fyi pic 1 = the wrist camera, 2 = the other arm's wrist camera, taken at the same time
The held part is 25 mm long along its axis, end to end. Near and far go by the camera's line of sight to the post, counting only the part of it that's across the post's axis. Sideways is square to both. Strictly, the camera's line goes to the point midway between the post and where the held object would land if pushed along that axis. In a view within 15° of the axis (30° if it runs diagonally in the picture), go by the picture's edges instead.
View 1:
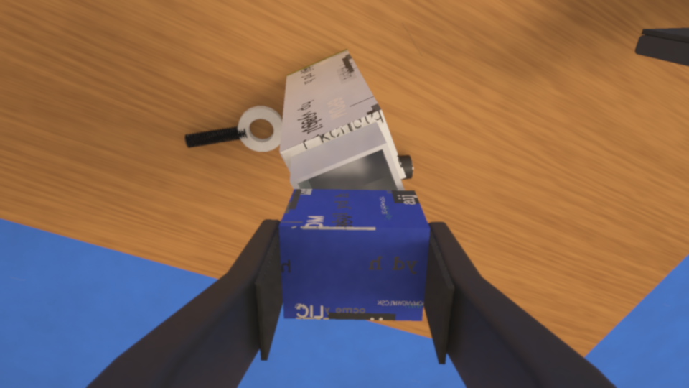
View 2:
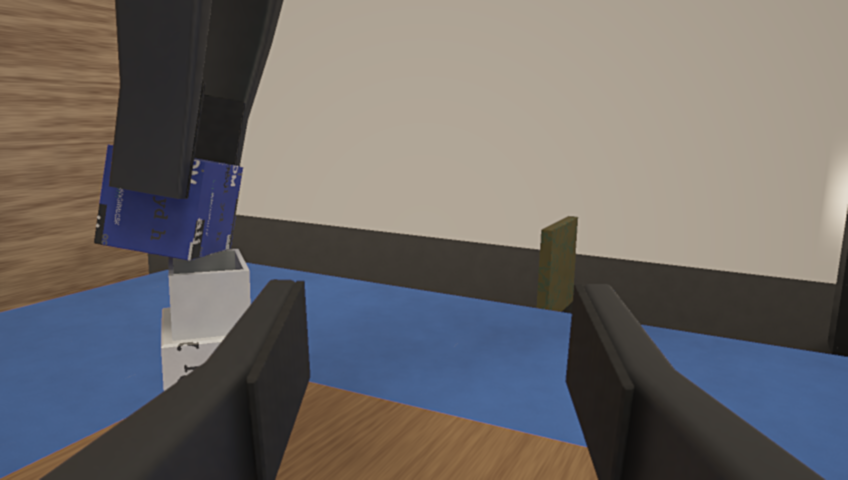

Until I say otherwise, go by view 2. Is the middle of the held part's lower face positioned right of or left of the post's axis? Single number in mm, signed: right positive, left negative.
-9.7
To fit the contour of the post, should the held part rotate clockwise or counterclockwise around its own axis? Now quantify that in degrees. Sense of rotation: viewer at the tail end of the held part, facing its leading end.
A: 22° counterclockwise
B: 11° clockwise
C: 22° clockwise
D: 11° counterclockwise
A
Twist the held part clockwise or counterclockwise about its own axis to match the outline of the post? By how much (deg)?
22° counterclockwise
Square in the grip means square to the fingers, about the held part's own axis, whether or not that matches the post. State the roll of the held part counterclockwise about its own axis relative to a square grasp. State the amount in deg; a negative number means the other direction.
0
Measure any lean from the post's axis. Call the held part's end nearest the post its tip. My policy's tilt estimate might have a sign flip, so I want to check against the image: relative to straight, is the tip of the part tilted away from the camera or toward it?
The tip is tilted toward the camera.
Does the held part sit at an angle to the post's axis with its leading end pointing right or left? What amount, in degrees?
11° left
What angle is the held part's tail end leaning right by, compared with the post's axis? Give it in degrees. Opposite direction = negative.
+11
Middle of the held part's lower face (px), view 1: [353, 229]
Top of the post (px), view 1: [350, 191]
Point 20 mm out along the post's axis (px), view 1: [360, 231]
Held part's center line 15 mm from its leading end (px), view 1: [353, 254]
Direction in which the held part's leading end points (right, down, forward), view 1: [0.02, -0.34, 0.94]
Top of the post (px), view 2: [206, 261]
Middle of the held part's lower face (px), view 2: [168, 246]
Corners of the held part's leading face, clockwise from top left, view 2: [93, 243], [150, 234], [230, 249], [190, 260]
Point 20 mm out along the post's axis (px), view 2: [203, 189]
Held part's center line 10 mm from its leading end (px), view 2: [173, 211]
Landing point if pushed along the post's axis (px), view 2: [169, 260]
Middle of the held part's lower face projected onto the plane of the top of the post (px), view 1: [352, 222]
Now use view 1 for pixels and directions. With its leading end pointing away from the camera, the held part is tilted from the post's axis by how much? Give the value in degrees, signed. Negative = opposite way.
+10
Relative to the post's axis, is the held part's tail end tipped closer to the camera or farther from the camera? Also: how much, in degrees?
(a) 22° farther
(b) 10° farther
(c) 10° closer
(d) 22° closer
c
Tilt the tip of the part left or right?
Left
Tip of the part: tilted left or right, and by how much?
Right by 5°
